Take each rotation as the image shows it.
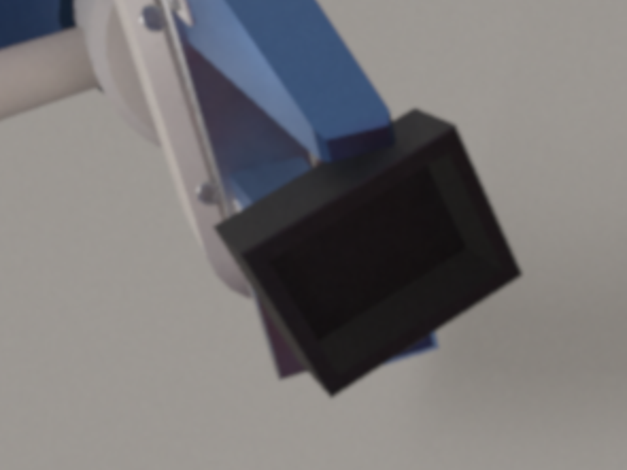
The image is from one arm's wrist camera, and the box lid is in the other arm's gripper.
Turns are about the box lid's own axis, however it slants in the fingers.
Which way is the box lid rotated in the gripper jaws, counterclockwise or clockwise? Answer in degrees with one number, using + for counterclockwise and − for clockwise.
15
